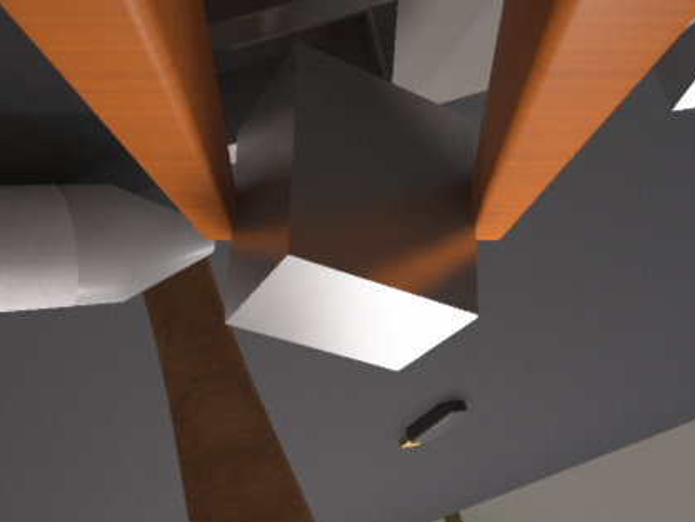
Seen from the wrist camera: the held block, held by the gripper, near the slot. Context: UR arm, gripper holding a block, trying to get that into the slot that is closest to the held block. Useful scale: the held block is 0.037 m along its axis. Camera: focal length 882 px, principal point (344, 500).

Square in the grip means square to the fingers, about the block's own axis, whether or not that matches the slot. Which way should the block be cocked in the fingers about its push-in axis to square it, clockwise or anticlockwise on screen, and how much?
anticlockwise, 30°
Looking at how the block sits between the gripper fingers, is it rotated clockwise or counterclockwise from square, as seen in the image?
Clockwise
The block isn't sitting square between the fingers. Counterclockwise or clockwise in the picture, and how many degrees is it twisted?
Clockwise, 30°
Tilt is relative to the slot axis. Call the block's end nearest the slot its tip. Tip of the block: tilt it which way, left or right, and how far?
18° to the left
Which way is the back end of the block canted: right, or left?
It's canted left.
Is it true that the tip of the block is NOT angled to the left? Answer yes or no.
yes
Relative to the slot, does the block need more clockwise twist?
No.
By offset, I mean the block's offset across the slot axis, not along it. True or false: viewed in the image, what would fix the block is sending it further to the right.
False
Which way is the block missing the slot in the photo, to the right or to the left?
It's missing it to the right.
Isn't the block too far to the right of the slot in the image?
Yes
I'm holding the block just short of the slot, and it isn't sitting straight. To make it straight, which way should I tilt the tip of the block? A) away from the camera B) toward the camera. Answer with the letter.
B
